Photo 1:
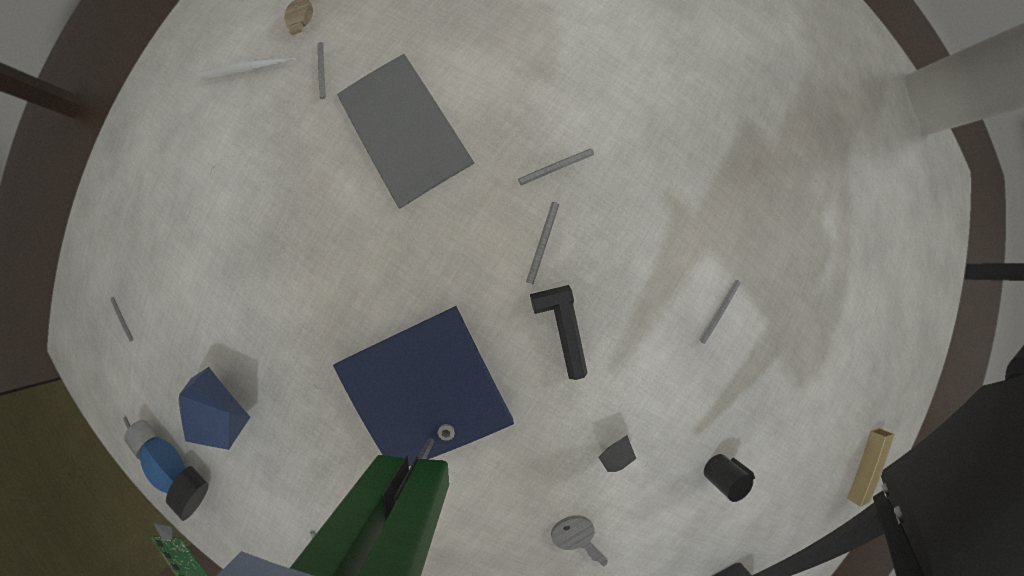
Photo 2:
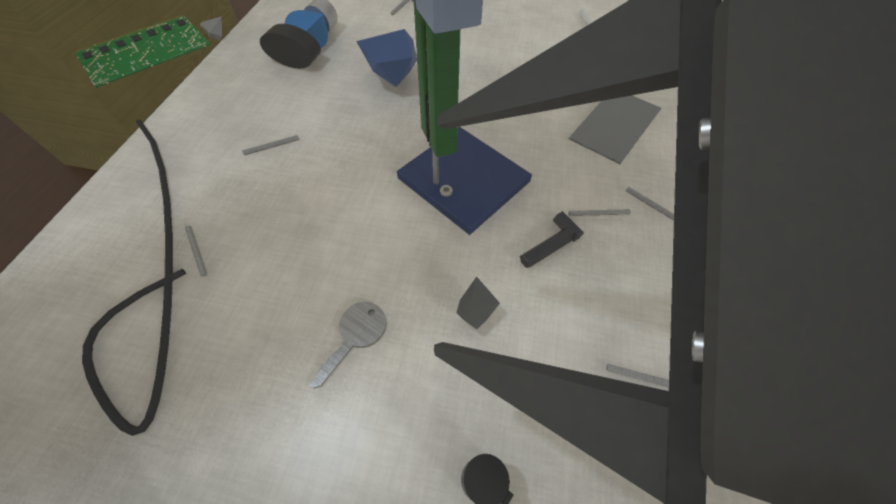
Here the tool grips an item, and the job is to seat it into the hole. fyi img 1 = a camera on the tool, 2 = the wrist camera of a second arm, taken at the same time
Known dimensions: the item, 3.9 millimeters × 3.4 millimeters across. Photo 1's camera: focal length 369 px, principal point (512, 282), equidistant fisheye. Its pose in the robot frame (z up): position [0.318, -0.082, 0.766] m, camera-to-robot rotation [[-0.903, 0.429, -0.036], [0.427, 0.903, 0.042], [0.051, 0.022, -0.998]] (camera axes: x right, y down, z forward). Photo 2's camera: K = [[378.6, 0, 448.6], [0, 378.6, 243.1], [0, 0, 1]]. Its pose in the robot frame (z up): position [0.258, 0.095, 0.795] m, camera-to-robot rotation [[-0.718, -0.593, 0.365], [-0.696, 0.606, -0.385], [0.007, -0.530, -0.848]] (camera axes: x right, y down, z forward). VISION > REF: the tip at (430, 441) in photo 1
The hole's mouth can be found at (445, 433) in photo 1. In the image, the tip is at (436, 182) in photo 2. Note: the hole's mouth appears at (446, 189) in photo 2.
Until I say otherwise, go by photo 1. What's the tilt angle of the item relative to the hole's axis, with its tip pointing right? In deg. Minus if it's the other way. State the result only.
3

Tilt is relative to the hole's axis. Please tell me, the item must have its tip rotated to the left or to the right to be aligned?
To the left.

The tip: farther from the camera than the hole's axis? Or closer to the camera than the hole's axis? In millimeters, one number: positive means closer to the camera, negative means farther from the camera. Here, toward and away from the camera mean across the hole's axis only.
-6.6

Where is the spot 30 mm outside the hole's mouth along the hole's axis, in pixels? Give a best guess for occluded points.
(437, 462)

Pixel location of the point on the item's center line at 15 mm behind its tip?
(423, 454)

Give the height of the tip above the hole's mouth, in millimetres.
0.2 mm

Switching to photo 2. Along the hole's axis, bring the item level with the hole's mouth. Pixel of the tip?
(436, 182)

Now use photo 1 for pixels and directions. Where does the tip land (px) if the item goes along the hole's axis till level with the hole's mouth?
(430, 440)
